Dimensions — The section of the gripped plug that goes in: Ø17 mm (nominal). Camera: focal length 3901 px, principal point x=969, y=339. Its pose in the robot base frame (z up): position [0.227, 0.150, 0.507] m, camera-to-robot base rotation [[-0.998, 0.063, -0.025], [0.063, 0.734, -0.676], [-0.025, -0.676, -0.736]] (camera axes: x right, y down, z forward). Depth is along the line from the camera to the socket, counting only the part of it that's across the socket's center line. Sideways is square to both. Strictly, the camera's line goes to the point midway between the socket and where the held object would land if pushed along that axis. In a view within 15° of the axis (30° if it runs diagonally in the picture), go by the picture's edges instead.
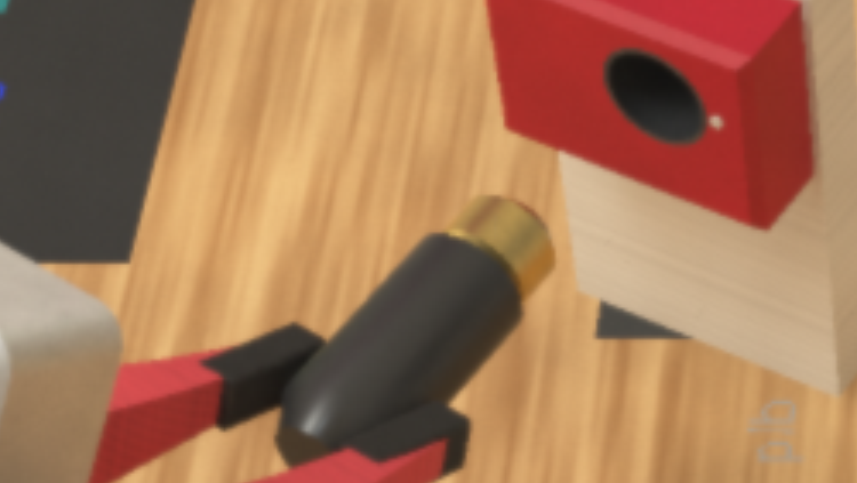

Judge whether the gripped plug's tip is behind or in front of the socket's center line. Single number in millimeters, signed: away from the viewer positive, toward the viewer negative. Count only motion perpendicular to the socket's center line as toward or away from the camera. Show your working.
Tip at x=520, y=226, socket at x=654, y=97
Gap along the axis ≈ 27.2 mm
Pushed straight in, it lands at x=614, y=119
Its miss has a component of 43.4 px away from the viewer
Scale that way ≈ 3.58 px/mm
Offset = 43.4 / 3.58 = 12.1 mm
Final answer: 12.1
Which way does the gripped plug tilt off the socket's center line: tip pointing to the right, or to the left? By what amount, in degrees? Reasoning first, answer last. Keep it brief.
Tip at x=520, y=226
50 mm back along its center line: x=331, y=436
If it were straight, that would be at x=333, y=437
The difference has a component of 2.1 px to the left
At about 6.71 px/mm, that's 2.1 / 6.71 = 0.3 mm
Its rear end leans asin(0.3 / 50) = 0° that way
Final answer: 0°
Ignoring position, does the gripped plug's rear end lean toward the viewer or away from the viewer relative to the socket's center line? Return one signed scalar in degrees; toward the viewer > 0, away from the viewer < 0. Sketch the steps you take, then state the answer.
Tip at x=520, y=226
50 mm back along its center line: x=331, y=436
If it were straight, that would be at x=333, y=437
The difference has a component of 0.6 px away from the viewer
At about 3.21 px/mm, that's 0.6 / 3.21 = 0.2 mm
Its rear end leans asin(0.2 / 50) = 0° that way
Final answer: 0
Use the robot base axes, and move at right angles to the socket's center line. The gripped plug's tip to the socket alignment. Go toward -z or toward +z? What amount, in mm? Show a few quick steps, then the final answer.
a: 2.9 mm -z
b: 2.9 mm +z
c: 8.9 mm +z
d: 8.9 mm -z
Move to the right ≈ 2.4 mm, along [-0.71, 0.46, -0.54]
Move away from the viewer ≈ -12.1 mm, along [0.45, -0.29, -0.84]
z: 2.4 × -0.54 + -12.1 × -0.84 = 8.9 mm
Final answer: c
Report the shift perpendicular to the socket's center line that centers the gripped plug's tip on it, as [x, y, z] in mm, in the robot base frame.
[-7.2, 4.7, 8.9]
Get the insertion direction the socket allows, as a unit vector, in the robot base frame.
[-0.55, -0.84, 0.00]
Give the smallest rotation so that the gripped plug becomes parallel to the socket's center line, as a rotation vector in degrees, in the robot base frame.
[0, 0, 0]
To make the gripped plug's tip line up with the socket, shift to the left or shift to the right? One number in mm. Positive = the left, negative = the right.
-2.4
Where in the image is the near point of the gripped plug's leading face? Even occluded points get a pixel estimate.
x=533, y=211
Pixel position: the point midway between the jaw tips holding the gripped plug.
x=378, y=394
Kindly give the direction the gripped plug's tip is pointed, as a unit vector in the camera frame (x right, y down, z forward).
[0.50, -0.65, 0.58]
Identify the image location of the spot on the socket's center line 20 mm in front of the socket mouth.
x=585, y=175
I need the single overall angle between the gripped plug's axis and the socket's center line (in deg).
0°
